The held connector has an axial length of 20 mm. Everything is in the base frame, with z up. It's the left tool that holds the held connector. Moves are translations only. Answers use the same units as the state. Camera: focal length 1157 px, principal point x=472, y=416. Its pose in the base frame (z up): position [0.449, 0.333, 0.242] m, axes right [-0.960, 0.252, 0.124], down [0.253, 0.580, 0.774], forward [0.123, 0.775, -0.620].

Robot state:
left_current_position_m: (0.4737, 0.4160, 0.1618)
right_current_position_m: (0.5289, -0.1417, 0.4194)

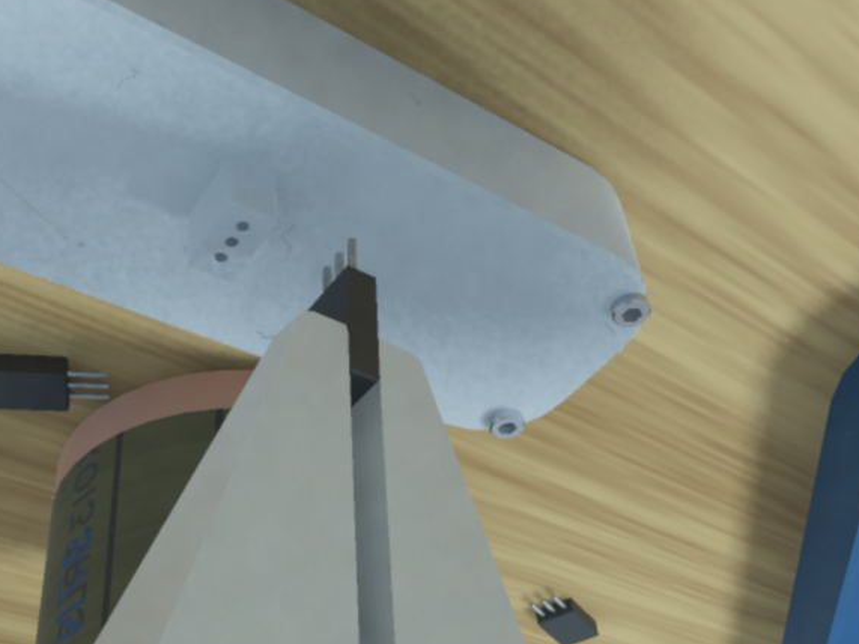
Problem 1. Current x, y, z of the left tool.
(0.4737, 0.4160, 0.1618)
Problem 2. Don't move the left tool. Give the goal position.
(0.4737, 0.4160, 0.1618)
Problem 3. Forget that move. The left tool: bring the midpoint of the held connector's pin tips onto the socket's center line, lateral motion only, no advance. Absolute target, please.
(0.4839, 0.4104, 0.1618)
